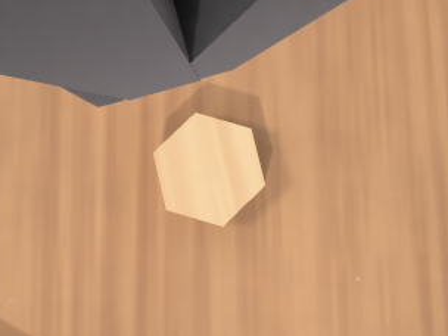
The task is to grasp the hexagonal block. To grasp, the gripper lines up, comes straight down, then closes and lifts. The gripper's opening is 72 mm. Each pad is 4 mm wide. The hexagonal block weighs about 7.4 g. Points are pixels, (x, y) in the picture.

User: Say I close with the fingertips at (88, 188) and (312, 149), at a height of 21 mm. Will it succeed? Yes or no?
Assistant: No
